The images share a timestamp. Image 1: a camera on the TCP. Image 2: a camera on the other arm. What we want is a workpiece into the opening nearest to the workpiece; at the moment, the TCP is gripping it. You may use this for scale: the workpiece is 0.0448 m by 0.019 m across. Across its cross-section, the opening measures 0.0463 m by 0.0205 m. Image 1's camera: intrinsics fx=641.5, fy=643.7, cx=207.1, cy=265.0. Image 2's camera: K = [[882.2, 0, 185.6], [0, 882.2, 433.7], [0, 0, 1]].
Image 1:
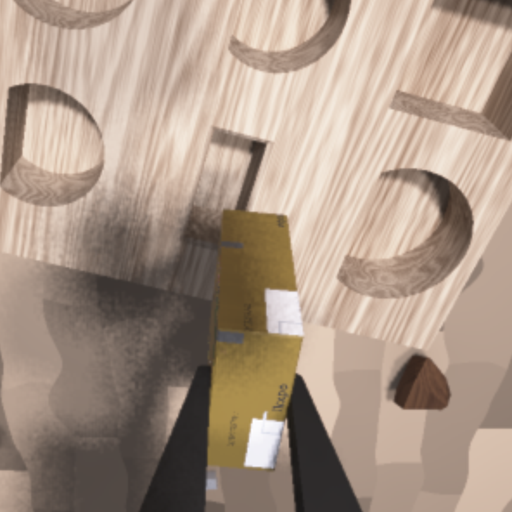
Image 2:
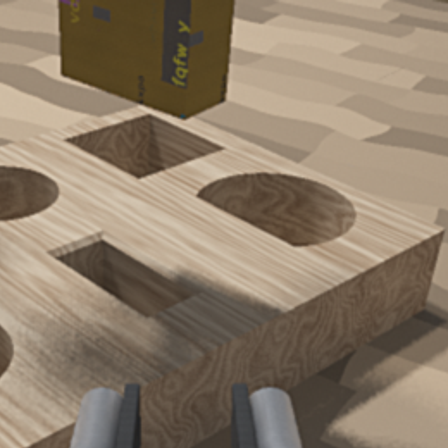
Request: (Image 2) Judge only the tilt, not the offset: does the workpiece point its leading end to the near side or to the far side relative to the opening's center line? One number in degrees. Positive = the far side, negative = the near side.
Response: 1
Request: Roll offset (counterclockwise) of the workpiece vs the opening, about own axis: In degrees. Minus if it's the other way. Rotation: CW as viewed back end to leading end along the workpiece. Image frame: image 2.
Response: 9
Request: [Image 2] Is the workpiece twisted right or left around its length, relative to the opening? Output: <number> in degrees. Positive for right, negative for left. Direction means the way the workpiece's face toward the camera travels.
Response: 9
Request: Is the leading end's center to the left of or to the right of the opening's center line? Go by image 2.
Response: right
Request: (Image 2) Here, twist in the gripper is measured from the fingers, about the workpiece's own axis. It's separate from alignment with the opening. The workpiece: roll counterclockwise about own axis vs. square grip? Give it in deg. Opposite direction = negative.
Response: 0
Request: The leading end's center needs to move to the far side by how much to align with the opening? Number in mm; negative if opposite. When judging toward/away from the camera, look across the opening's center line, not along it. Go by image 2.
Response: -5.1
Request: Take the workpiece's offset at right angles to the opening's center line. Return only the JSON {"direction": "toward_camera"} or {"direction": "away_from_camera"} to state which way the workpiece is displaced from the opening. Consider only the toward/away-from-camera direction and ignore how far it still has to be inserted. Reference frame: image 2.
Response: {"direction": "away_from_camera"}
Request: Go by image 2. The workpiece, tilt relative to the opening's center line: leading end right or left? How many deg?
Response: 1 degree left
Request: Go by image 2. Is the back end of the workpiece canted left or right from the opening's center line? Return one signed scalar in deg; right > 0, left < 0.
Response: 1
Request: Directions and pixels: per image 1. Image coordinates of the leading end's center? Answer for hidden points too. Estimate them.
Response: (245, 274)
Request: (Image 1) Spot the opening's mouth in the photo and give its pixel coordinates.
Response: (224, 194)
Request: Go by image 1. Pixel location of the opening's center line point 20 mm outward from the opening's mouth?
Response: (223, 218)
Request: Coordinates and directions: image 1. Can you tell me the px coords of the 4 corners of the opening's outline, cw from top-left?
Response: (213, 131), (267, 145), (233, 250), (184, 238)
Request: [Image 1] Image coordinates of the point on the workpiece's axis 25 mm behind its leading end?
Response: (246, 323)
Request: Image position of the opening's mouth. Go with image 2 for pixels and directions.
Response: (123, 270)
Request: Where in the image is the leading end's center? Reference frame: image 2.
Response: (142, 89)
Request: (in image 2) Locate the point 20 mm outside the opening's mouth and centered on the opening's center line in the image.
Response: (123, 212)
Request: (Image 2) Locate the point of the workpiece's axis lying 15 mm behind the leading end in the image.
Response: (143, 33)
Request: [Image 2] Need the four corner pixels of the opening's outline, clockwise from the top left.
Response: (53, 252), (102, 233), (197, 289), (147, 312)
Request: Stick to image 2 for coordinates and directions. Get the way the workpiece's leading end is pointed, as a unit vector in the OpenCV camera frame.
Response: [-0.06, 0.74, 0.66]
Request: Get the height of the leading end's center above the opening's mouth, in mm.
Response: 55.3
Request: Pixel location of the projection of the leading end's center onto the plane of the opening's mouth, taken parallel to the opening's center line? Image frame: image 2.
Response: (140, 262)
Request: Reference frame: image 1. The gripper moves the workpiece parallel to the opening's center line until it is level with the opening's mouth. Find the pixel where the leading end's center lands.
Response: (243, 198)
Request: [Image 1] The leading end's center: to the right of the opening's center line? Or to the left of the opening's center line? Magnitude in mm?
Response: 7.2 mm right
